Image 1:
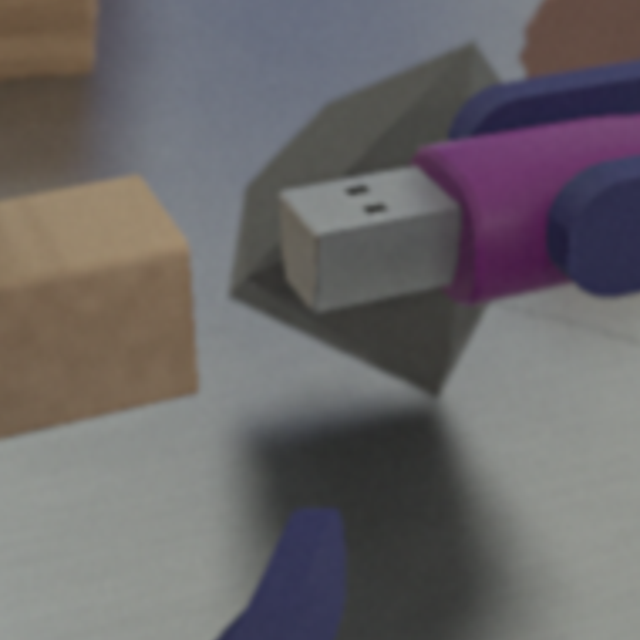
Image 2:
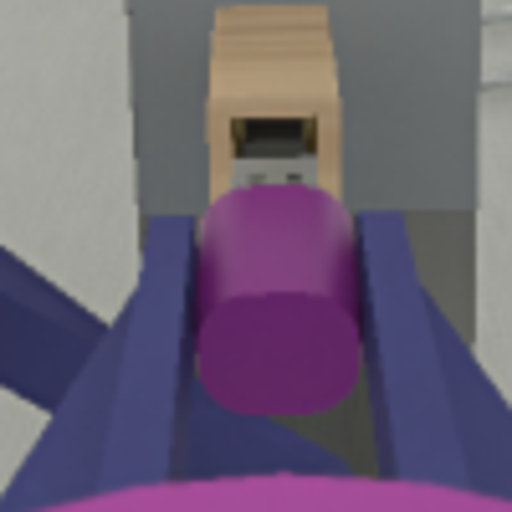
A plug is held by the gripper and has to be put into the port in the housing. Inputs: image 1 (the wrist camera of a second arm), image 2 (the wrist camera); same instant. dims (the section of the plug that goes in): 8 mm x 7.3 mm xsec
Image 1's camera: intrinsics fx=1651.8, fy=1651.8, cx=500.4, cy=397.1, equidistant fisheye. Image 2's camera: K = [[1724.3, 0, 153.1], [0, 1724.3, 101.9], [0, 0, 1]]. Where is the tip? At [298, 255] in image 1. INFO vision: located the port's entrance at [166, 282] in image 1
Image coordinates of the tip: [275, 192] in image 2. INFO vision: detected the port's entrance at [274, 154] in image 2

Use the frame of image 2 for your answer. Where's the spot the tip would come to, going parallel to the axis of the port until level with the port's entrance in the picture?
[274, 154]
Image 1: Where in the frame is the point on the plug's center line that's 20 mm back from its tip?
[528, 209]
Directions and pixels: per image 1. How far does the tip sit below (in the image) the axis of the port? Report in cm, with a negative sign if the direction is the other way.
0.00
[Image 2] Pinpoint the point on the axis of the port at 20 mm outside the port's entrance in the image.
[276, 231]
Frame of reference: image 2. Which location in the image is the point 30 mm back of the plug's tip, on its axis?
[278, 332]
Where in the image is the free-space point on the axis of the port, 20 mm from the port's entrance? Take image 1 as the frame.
[410, 232]
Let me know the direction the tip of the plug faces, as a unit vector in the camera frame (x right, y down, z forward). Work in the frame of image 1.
[-0.89, 0.22, -0.40]
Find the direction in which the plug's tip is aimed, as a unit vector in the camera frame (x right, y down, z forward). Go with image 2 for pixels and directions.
[0.06, -0.32, 0.94]
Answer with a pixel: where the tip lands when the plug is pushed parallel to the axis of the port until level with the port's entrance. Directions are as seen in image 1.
[167, 282]
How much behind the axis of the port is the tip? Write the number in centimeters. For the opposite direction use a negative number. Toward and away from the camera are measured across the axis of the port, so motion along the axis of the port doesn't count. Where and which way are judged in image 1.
0.00
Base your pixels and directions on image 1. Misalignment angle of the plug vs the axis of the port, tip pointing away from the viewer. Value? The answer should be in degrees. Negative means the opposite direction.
0
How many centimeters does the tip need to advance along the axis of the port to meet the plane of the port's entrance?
1.05 cm
